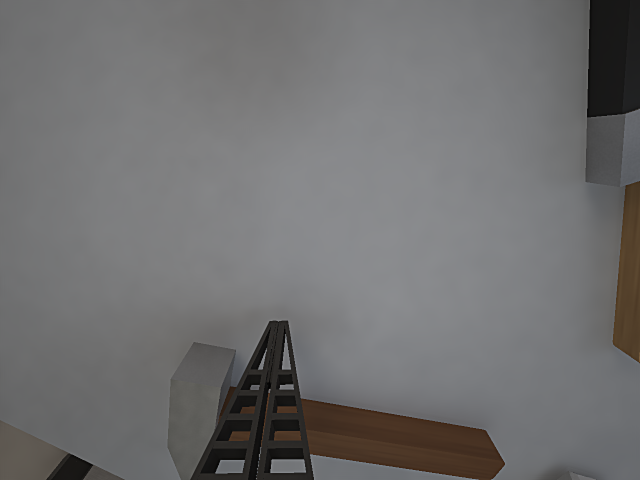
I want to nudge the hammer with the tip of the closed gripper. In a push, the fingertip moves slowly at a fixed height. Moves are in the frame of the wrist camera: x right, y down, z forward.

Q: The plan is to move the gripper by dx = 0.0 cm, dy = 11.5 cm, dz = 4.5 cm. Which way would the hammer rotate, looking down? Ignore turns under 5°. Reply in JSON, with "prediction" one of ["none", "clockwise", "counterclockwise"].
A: {"prediction": "clockwise"}

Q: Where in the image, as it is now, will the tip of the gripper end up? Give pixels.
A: (290, 476)

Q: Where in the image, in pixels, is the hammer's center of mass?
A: (220, 413)
